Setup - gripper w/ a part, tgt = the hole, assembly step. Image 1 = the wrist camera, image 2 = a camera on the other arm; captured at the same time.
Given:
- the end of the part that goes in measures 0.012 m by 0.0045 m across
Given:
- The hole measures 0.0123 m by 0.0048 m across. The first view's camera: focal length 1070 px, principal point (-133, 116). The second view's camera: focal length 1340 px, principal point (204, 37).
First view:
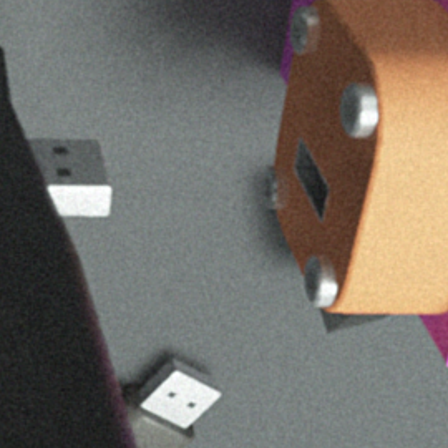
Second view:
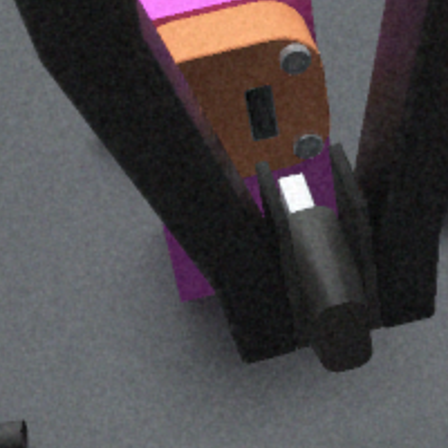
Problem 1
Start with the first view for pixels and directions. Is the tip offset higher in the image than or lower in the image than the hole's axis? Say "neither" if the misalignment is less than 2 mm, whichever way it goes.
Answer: neither

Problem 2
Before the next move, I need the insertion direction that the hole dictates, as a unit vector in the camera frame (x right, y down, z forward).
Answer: [1.00, 0.01, -0.07]

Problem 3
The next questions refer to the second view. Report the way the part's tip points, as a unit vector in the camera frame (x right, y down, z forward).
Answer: [-0.18, -0.54, 0.82]

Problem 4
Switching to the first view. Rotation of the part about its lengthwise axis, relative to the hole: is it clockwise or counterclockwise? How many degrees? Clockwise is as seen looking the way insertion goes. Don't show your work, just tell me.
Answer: 0 degrees

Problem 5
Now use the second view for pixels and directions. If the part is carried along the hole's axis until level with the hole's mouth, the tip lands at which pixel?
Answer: (261, 113)

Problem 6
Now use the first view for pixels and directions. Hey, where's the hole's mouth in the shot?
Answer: (311, 178)

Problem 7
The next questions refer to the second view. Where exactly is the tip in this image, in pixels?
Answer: (294, 200)

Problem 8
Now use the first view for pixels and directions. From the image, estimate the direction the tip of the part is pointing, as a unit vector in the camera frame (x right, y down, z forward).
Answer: [1.00, 0.00, -0.07]

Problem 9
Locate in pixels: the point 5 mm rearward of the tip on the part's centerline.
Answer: (66, 175)

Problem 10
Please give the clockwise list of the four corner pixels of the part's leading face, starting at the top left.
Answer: (100, 138), (111, 187), (108, 216), (97, 166)

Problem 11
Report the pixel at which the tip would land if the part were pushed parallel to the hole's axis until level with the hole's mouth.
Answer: (311, 178)

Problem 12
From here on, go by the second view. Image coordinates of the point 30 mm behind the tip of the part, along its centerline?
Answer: (338, 320)

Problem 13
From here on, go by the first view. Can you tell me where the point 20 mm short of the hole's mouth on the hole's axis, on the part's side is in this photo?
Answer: (155, 176)

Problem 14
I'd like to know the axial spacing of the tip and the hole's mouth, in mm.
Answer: 27 mm

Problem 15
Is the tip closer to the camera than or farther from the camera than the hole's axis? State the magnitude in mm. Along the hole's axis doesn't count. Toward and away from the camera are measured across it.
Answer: 0 mm

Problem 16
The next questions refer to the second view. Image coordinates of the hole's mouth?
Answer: (261, 113)

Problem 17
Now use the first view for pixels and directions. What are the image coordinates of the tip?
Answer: (104, 176)

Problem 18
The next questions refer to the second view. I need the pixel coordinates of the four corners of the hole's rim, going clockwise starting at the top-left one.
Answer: (245, 91), (269, 85), (277, 134), (254, 140)
